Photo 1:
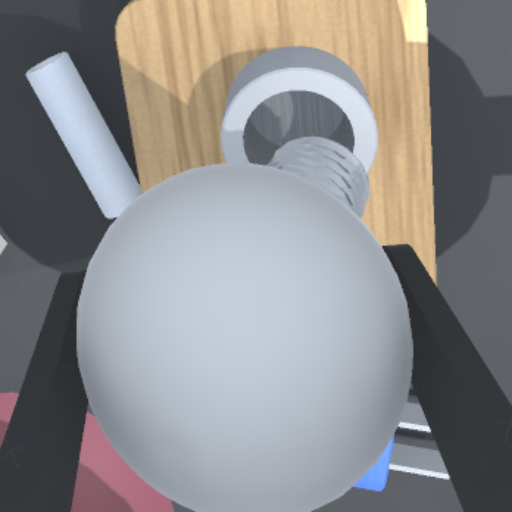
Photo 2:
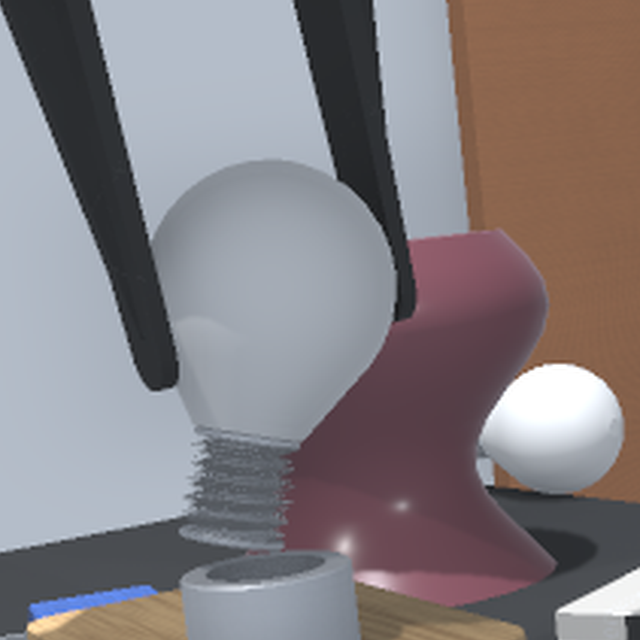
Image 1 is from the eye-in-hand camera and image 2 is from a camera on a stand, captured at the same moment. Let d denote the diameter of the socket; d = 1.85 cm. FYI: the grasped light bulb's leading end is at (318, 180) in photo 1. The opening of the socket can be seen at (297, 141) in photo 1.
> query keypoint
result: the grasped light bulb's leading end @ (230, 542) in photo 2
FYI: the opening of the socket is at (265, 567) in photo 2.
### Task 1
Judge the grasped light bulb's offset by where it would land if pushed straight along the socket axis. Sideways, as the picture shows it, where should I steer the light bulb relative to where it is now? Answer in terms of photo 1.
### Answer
Further left
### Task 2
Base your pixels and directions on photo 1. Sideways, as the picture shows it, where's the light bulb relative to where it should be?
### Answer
Too far right
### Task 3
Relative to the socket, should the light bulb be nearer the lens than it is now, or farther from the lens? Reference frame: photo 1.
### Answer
Nearer
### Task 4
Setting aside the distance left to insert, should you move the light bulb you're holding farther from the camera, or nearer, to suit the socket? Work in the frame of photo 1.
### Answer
Nearer
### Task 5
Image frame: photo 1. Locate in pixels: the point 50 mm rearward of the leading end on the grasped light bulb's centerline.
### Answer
(203, 390)
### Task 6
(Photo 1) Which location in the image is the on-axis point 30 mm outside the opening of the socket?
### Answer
(304, 237)
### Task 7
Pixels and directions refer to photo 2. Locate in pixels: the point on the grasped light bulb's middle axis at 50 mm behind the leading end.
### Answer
(280, 217)
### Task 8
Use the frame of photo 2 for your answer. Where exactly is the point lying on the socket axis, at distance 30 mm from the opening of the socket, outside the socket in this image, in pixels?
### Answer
(241, 370)
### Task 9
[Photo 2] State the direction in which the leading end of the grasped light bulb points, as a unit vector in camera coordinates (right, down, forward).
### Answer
[-0.16, 0.99, 0.07]
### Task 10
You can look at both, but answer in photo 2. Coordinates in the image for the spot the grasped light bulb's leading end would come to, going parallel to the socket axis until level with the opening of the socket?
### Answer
(234, 566)
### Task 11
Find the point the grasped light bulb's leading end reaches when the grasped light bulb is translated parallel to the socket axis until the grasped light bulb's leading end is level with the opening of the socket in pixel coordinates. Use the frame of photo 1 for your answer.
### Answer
(317, 170)
